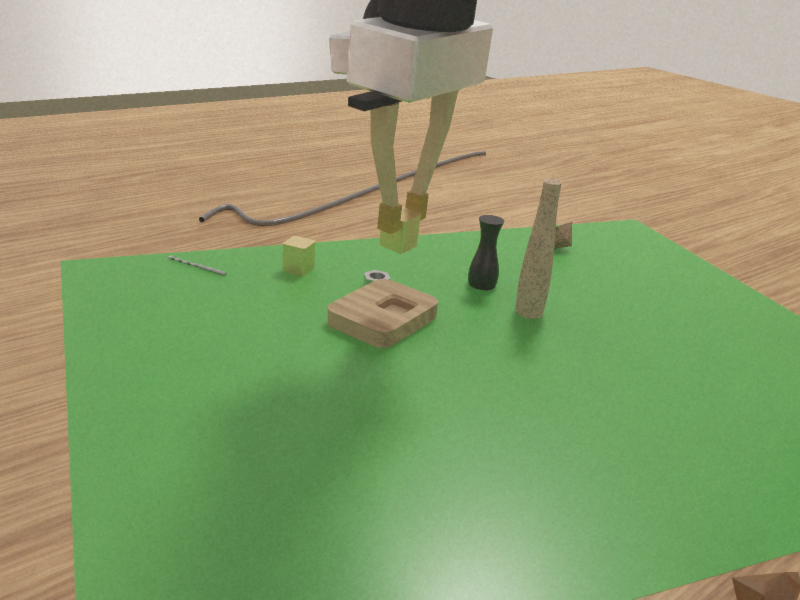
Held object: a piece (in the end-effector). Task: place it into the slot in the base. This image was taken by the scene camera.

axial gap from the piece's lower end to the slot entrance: 48.4 mm
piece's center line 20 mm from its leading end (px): (401, 219)
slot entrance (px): (396, 304)
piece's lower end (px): (398, 245)
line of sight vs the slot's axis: 63 degrees

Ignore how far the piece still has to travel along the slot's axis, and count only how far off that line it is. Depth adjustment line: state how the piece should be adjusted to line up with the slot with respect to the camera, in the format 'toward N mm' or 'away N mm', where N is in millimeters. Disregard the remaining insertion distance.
away 4.3 mm
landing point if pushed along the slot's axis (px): (392, 306)

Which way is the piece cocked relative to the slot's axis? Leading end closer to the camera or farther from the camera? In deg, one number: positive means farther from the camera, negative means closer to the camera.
3

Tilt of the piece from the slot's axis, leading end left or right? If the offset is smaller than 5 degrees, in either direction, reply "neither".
neither

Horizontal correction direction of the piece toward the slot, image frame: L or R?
R

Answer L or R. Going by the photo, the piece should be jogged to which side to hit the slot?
R
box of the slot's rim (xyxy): [376, 294, 416, 313]

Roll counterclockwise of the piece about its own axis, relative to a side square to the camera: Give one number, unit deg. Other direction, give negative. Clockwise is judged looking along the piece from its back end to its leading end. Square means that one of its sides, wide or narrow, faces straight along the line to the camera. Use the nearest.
-34
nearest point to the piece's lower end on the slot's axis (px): (402, 243)
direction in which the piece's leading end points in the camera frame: [-0.10, 0.86, 0.49]
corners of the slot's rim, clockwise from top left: (376, 304), (393, 294), (416, 304), (400, 313)
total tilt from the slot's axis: 3 degrees
